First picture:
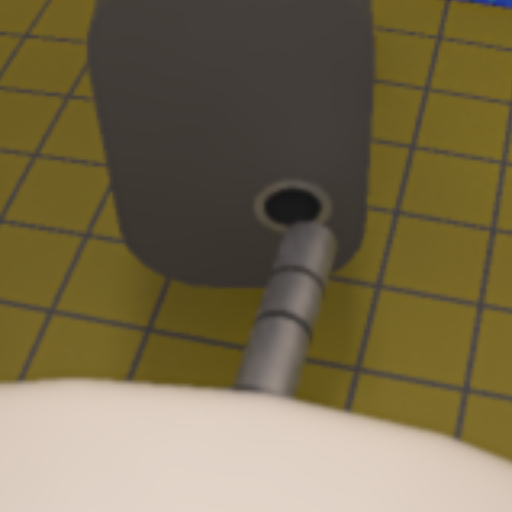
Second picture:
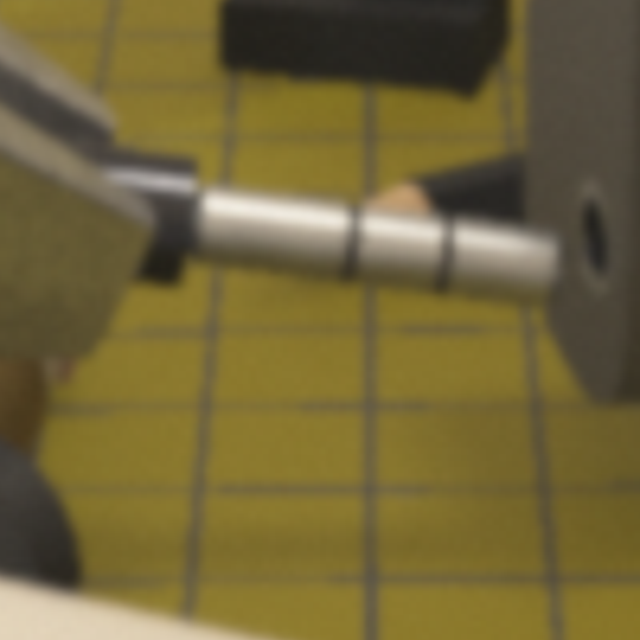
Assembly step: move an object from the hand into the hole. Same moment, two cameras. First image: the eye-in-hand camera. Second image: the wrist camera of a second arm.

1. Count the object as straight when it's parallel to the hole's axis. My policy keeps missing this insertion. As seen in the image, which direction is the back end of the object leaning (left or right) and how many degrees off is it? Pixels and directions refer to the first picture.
Left, 11 degrees
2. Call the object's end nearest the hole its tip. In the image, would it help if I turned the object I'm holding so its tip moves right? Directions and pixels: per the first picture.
No
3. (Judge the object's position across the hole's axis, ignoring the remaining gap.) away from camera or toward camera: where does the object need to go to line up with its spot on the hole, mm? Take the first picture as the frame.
toward camera, 1.4 mm
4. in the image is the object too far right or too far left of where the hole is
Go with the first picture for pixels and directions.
too far right
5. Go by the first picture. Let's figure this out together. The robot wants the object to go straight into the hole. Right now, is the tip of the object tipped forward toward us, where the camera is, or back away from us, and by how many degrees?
Back away from us, 10 degrees.
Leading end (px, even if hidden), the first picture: (311, 238)
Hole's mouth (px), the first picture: (292, 207)
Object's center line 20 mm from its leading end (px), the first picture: (275, 354)
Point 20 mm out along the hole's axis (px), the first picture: (291, 343)
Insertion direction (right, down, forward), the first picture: [0.00, -0.82, 0.58]
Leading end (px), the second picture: (559, 271)
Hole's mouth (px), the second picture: (595, 238)
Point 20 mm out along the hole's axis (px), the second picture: (353, 266)
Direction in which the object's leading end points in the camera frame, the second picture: [0.99, 0.13, 0.04]
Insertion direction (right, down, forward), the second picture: [0.99, -0.12, 0.12]
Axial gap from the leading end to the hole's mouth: 0.36 cm
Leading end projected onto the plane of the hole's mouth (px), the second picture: (603, 266)
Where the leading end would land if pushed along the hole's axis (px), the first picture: (311, 215)
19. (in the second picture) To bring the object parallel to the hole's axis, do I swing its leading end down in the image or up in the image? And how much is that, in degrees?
Up, 14°
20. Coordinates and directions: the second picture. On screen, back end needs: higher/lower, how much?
Lower, 14°
